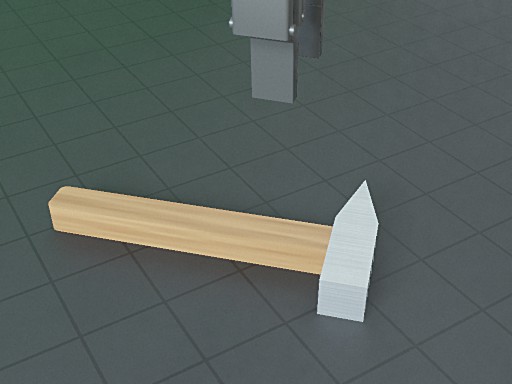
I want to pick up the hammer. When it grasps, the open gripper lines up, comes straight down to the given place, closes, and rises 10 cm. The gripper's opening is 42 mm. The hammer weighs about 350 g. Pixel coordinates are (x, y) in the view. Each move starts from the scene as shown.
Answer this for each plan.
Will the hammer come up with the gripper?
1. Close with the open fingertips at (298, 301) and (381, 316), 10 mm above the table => Yes.
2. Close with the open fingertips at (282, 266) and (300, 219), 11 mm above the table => Yes.
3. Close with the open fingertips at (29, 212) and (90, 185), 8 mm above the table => No.
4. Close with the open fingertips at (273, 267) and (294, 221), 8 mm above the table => Yes.
